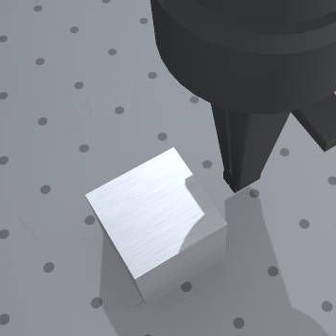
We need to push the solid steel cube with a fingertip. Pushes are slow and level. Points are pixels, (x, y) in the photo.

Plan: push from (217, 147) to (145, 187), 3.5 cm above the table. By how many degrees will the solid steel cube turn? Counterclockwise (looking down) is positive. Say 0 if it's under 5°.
32
